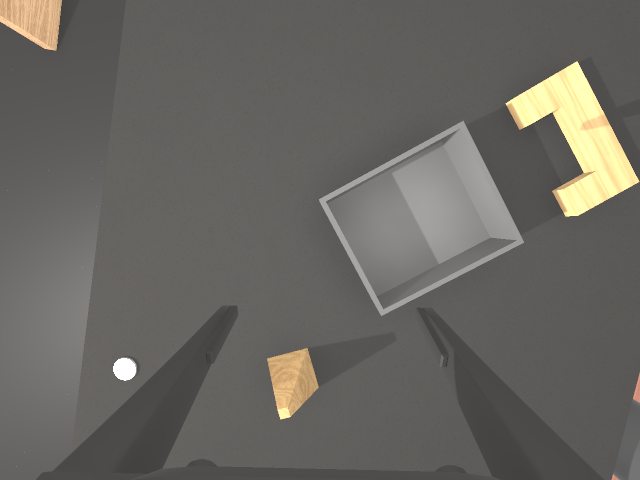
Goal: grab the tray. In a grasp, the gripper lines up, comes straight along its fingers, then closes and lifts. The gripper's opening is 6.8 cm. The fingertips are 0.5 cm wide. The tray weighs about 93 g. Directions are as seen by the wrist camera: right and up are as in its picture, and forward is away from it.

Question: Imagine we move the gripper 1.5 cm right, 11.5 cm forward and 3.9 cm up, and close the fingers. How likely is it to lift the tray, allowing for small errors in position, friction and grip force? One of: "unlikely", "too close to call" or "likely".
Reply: too close to call
